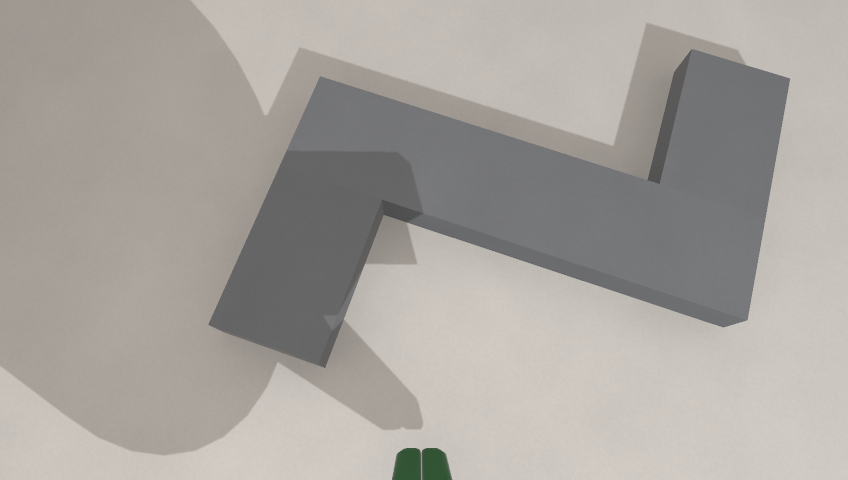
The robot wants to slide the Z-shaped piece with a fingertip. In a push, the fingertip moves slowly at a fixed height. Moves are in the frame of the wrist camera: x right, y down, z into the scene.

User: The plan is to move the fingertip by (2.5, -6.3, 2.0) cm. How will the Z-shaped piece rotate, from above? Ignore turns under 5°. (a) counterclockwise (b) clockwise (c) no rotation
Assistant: c
